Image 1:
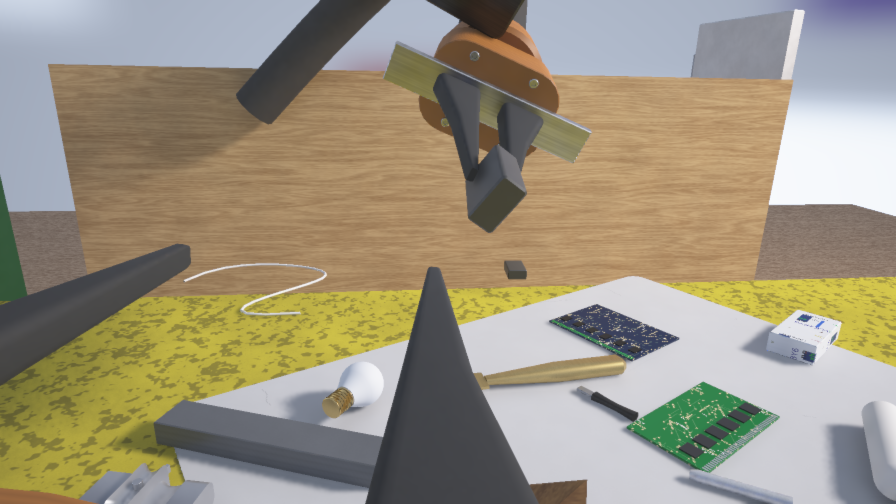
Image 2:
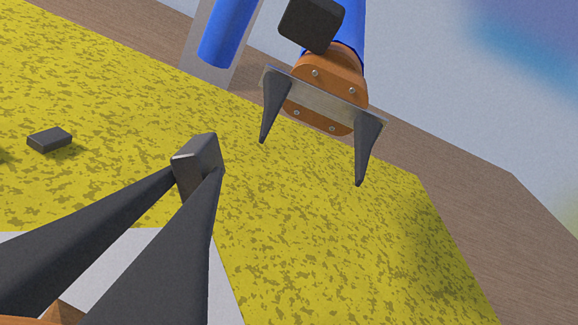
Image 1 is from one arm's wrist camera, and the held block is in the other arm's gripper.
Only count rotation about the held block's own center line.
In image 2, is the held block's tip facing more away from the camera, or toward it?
Away
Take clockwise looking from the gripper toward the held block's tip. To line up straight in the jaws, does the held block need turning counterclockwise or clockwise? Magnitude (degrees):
Clockwise, 14.4°
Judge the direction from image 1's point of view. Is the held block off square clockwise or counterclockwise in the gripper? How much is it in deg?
Clockwise, 14.4°
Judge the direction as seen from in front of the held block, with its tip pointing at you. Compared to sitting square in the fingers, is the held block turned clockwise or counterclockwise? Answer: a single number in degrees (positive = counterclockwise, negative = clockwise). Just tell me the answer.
-14.4
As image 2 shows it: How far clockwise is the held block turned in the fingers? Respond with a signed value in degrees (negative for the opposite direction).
-14.4
